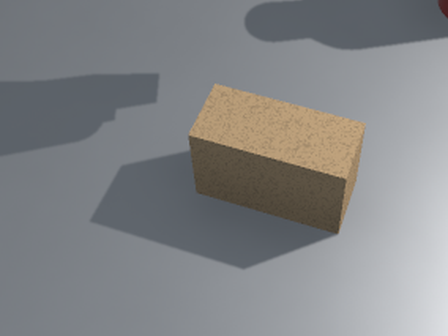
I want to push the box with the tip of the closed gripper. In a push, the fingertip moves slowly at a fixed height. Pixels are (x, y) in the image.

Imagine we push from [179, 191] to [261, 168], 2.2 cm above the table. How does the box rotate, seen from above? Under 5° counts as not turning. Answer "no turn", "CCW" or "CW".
CW
